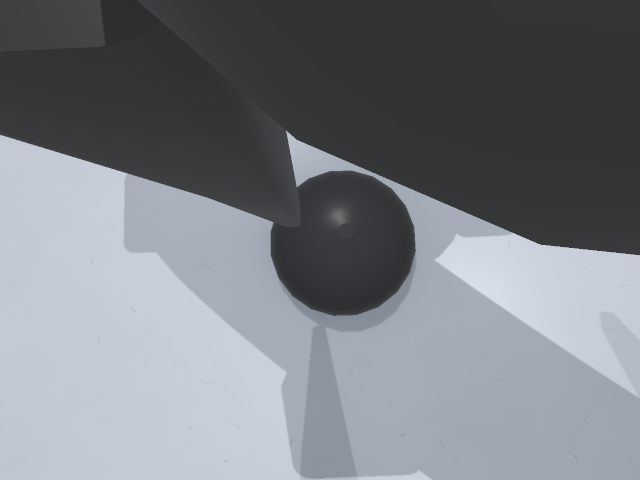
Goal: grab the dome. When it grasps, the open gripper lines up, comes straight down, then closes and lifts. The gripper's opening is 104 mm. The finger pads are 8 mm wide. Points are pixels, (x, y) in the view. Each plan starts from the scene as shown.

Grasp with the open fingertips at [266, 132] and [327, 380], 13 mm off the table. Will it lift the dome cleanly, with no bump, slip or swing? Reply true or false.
false

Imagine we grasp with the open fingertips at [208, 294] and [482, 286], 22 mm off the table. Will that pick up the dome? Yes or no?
No
